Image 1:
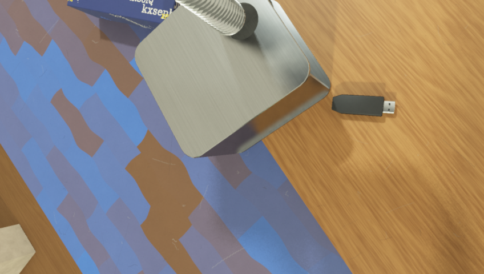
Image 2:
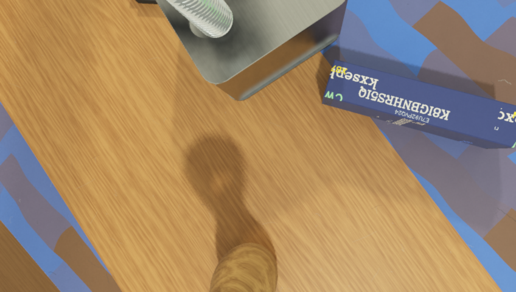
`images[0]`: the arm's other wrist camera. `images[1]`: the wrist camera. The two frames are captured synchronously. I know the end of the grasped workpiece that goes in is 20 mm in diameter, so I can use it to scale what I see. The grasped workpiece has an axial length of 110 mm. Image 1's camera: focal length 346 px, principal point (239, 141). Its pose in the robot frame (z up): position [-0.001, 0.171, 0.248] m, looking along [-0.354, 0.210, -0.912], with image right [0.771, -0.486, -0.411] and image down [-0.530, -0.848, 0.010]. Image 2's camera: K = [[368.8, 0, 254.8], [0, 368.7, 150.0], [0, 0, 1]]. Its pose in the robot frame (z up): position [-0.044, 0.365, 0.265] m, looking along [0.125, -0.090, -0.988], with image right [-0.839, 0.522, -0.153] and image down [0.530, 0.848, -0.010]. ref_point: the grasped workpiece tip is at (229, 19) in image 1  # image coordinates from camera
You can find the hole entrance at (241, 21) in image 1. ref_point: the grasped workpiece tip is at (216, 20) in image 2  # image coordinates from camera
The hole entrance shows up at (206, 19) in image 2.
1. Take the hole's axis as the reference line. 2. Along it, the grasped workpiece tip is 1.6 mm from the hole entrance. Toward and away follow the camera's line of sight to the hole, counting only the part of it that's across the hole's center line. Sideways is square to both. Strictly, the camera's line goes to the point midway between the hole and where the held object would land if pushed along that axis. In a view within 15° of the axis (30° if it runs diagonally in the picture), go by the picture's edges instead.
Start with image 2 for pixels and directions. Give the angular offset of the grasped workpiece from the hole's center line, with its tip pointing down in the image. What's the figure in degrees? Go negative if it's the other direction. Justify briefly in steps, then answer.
Tip at (216, 20)
20 mm back along its center line: (203, 7)
If it were straight, that would be at (206, 6)
The difference has a component of 0.7 px down in the image
At about 2.0 px/mm, that's 0.7 / 2.0 = 0.4 mm
Its rear end leans asin(0.4 / 20) = 1° that way, so its tip points up in the image
Answer: -1

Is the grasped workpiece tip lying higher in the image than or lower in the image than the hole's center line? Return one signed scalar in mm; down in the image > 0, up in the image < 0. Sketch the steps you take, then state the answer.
Tip at (216, 20), hole at (206, 19)
Gap along the axis ≈ 1.6 mm
Pushed straight in, it lands at (217, 21)
Its miss has a component of 2.9 px down in the image
Scale that way ≈ 1.79 px/mm
Offset = 2.9 / 1.79 = 1.6 mm
Answer: 1.6

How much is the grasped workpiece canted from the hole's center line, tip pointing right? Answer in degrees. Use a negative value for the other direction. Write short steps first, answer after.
Tip at (216, 20)
20 mm back along its center line: (203, 7)
If it were straight, that would be at (206, 6)
The difference has a component of 2.2 px left
At about 1.94 px/mm, that's 2.2 / 1.94 = 1.1 mm
Its rear end leans asin(1.1 / 20) = 3° that way, so its tip points right
Answer: 3
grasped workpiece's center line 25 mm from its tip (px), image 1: (211, 2)
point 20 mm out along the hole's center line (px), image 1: (225, 9)
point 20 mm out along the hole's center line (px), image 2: (194, 5)
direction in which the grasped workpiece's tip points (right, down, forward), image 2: [0.21, -0.01, 0.98]
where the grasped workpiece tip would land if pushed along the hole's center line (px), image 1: (231, 20)
